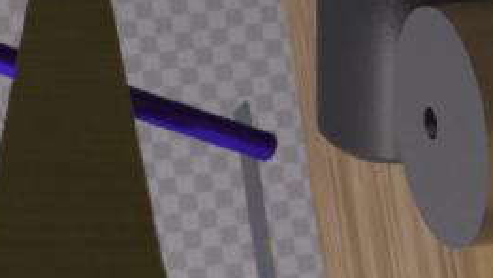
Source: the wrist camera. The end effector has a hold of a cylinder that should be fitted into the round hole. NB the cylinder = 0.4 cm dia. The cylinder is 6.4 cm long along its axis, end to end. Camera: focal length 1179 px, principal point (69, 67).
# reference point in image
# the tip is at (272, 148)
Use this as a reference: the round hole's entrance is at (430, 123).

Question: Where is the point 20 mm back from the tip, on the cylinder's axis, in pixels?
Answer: (136, 103)
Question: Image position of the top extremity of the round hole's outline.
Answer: (428, 106)
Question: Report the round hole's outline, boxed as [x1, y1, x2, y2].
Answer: [424, 106, 437, 139]
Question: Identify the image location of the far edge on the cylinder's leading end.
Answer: (269, 148)
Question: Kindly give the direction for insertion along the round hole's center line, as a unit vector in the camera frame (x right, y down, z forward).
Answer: [0.99, -0.11, 0.06]
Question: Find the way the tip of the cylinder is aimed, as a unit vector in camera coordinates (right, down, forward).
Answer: [0.94, 0.31, 0.15]
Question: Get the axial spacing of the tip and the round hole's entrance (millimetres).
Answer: 23 mm
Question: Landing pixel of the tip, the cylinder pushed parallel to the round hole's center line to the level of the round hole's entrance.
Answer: (434, 130)
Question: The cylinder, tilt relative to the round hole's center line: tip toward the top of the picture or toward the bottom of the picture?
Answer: Down
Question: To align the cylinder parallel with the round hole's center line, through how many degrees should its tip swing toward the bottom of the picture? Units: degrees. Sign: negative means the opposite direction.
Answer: -24
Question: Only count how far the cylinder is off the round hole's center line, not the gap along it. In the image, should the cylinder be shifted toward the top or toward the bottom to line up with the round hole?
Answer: Toward the top
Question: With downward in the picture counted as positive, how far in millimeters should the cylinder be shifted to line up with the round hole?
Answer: -1 mm
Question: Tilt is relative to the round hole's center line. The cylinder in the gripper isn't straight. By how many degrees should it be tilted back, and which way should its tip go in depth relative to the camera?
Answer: 8°, tip toward the camera
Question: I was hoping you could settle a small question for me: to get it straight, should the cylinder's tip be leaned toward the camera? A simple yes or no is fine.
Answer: Yes
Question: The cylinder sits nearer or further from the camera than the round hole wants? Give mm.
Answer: Nearer, 1 mm.
